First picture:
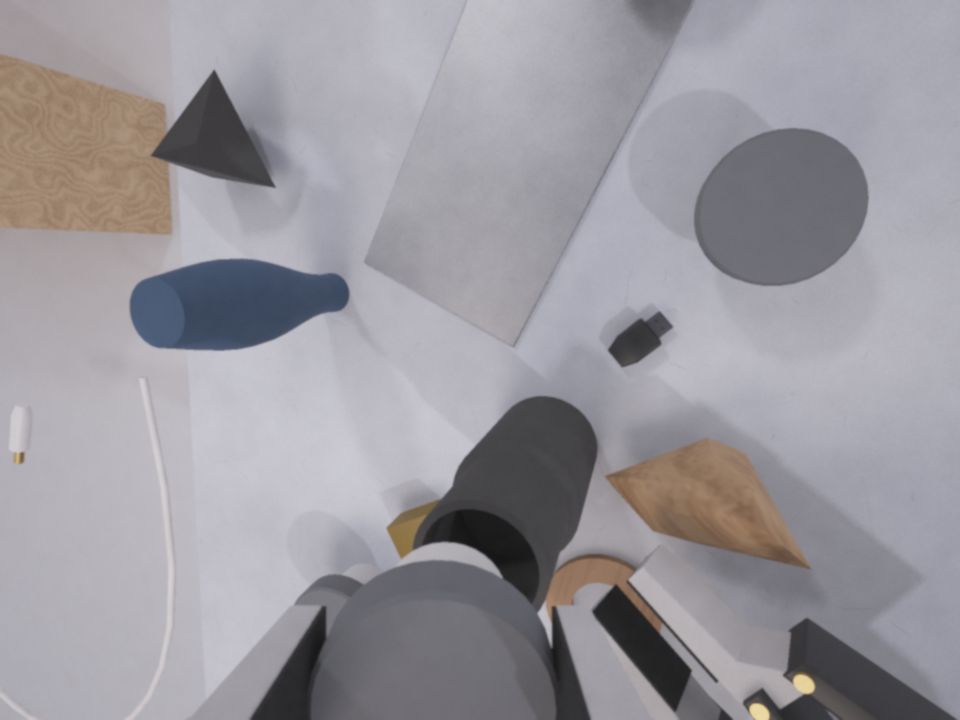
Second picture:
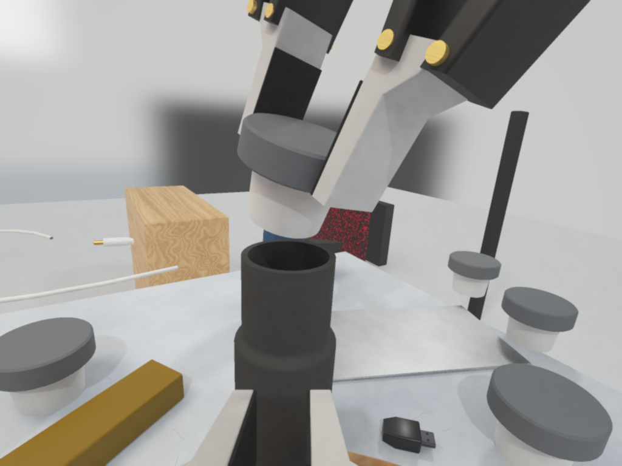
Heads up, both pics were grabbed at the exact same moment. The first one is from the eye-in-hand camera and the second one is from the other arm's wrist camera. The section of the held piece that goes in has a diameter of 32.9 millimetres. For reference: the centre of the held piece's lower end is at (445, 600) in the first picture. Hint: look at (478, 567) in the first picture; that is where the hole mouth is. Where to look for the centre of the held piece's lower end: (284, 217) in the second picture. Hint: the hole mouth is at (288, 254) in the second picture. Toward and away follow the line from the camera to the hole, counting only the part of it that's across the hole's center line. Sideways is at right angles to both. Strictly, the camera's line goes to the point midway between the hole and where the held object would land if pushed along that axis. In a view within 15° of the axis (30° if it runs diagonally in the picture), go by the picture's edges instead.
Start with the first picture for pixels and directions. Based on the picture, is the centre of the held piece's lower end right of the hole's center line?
No
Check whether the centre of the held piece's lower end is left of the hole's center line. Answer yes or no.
Yes
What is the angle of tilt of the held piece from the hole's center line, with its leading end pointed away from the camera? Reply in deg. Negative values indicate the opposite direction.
11
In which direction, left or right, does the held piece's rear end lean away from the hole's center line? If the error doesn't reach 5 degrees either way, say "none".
Right
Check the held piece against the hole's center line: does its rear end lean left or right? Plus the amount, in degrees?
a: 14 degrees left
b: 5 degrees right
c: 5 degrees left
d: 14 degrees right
d
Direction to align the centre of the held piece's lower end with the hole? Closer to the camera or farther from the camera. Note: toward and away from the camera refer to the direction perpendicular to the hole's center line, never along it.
Closer
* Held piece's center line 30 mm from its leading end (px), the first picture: (435, 694)
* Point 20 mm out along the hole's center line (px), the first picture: (451, 615)
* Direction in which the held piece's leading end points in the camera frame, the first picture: [0.00, -0.13, 0.99]
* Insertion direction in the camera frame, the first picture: [0.30, -0.19, 0.93]
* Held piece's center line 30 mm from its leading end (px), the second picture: (304, 146)
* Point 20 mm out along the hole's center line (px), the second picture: (290, 206)
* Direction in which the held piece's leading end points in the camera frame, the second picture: [-0.28, 0.83, 0.48]
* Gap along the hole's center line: 14.7 mm
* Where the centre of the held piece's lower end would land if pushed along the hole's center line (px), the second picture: (283, 251)
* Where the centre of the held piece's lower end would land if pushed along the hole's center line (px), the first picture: (465, 566)
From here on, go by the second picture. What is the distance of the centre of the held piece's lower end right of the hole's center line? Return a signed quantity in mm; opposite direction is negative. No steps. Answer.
-2.4
